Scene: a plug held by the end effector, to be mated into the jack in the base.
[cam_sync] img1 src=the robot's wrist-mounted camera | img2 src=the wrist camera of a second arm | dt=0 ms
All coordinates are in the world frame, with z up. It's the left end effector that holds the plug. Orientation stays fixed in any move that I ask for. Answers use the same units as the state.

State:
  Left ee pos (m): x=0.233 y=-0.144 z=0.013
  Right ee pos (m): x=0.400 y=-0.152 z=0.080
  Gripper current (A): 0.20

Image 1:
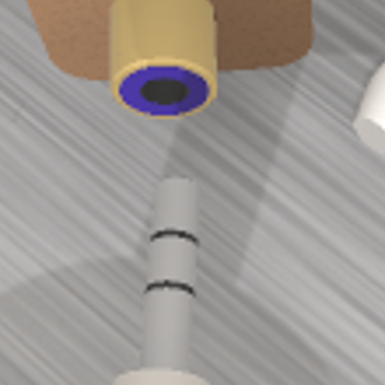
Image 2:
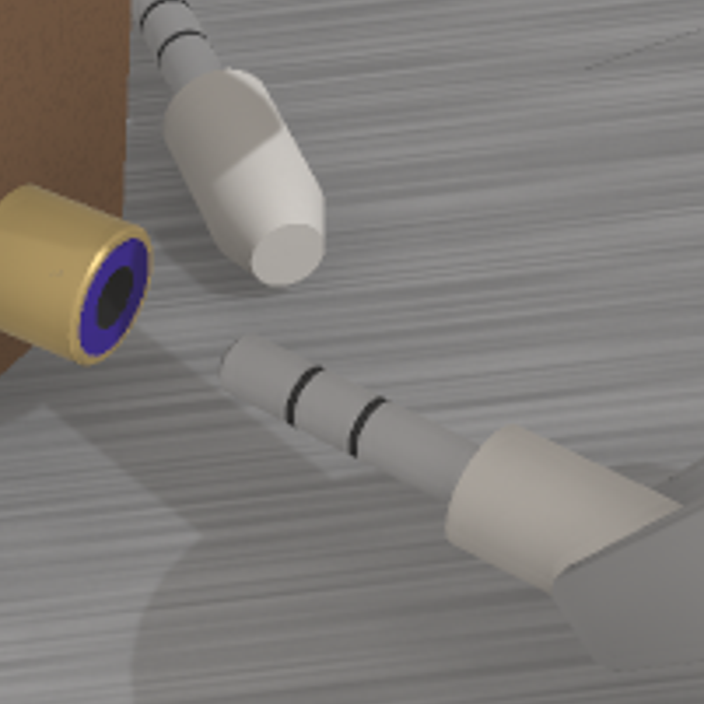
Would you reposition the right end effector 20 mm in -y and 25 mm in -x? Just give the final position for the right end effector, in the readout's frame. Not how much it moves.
x=0.375 y=-0.172 z=0.080
